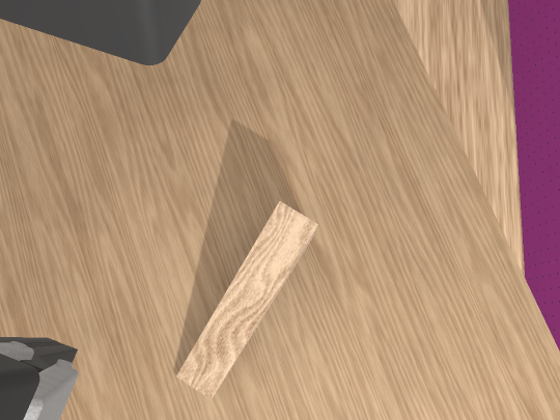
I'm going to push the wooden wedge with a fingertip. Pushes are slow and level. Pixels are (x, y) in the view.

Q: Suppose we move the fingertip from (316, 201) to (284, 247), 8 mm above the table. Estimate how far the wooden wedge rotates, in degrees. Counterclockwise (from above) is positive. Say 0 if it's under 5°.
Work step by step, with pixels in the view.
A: In the view, it goes mostly down.
The center of mass is at (260, 280).
The push's line passes through the center of mass.
Pushing down, through the center of mass, slides it with almost no turn.
Answer: 0
